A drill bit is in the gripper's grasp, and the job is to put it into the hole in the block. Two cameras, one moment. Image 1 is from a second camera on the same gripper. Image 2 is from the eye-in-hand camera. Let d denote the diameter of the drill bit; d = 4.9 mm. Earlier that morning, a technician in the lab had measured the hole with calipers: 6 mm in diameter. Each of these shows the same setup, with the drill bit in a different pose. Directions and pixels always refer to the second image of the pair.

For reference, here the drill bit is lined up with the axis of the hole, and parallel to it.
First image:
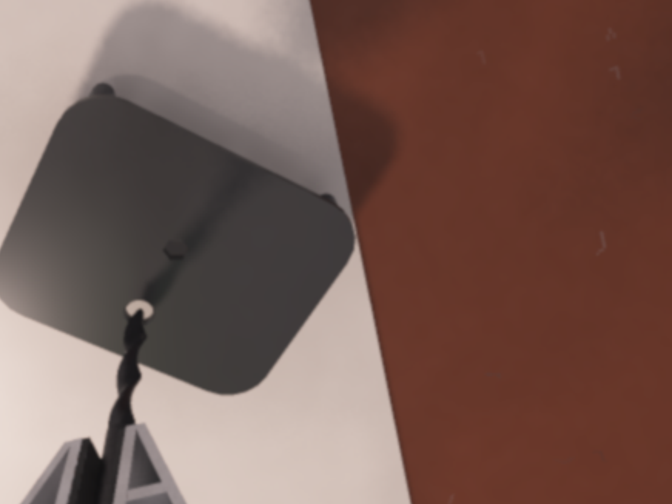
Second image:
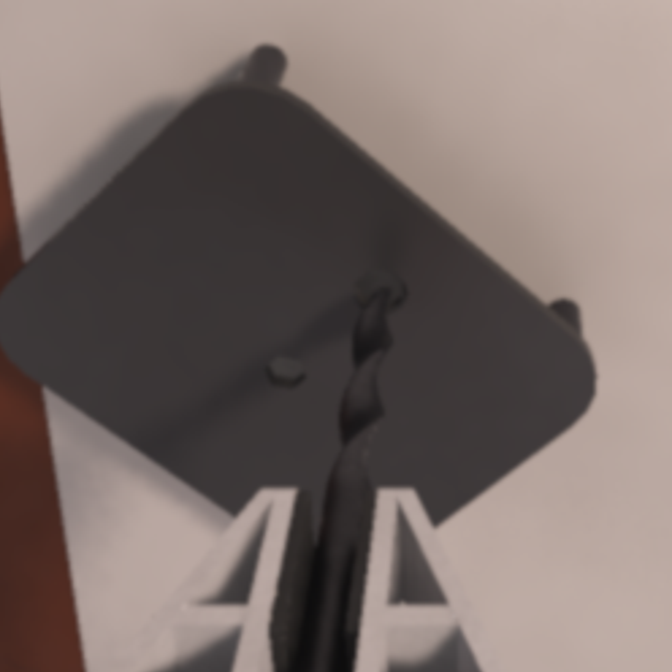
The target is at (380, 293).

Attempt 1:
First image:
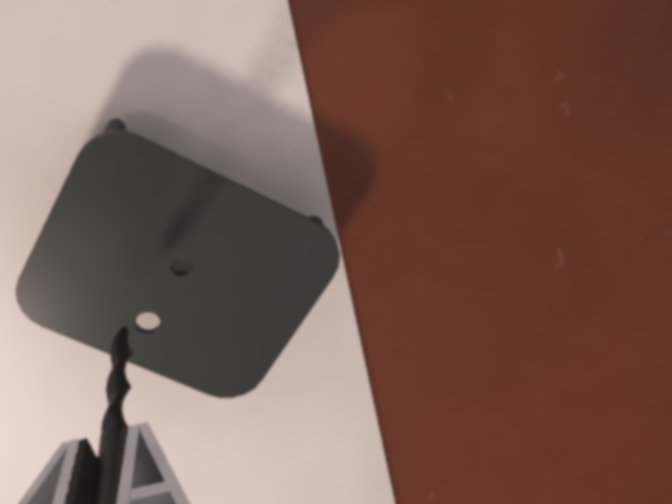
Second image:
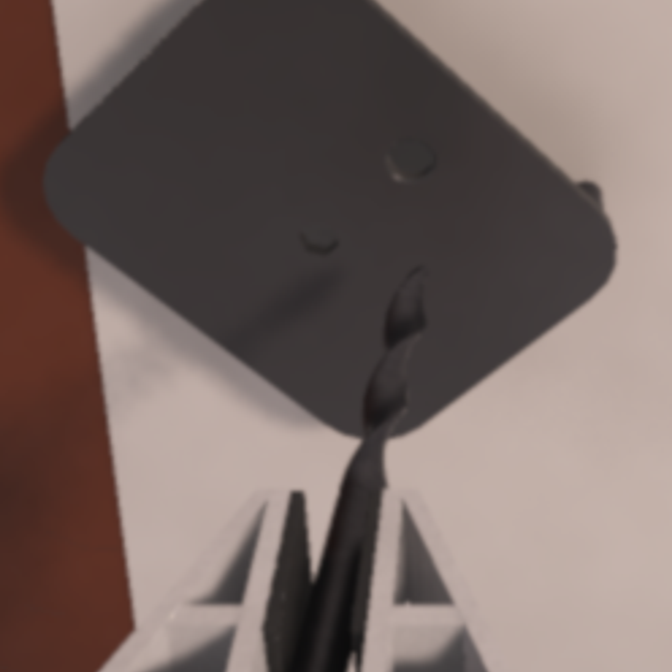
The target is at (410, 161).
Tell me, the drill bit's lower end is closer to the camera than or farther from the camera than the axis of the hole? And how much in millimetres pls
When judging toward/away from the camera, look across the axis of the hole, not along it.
Farther, 7.5 mm

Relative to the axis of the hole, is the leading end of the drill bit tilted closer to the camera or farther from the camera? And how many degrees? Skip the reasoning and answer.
Closer, 4 degrees

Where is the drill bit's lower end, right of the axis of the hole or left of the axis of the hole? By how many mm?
Right, 3.1 mm

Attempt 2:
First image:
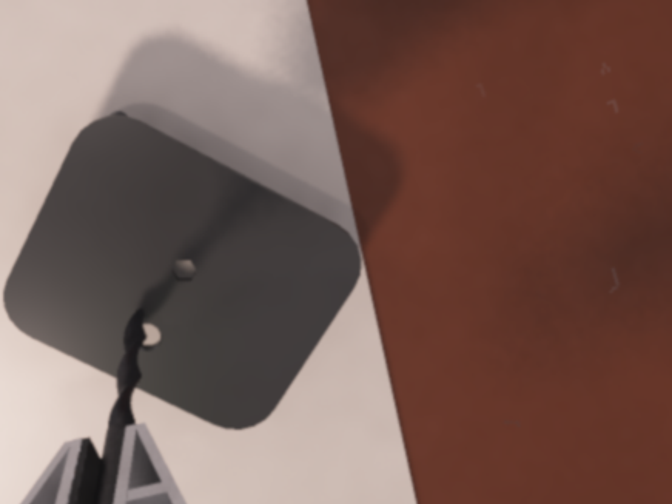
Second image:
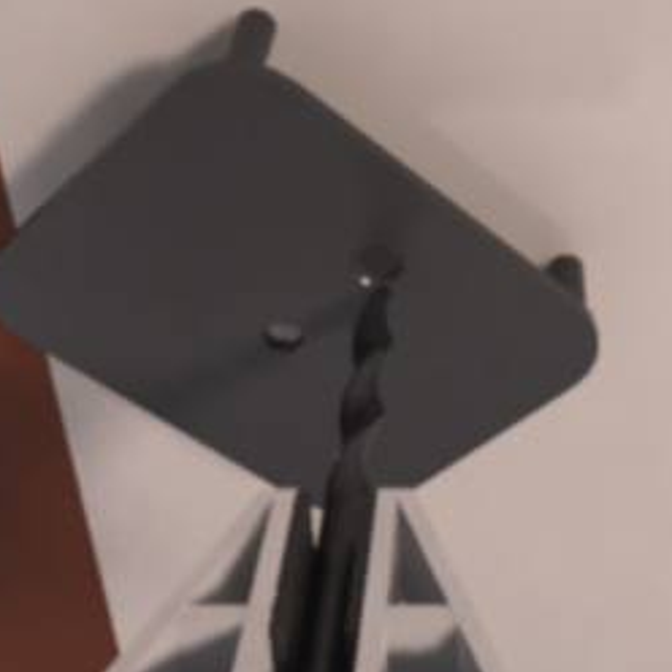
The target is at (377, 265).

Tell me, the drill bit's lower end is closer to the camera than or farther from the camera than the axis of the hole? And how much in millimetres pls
Farther, 5.2 mm

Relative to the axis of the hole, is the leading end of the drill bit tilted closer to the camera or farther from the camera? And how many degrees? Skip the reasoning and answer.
Farther, 9 degrees

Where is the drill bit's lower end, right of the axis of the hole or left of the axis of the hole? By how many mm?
Right, 0.7 mm
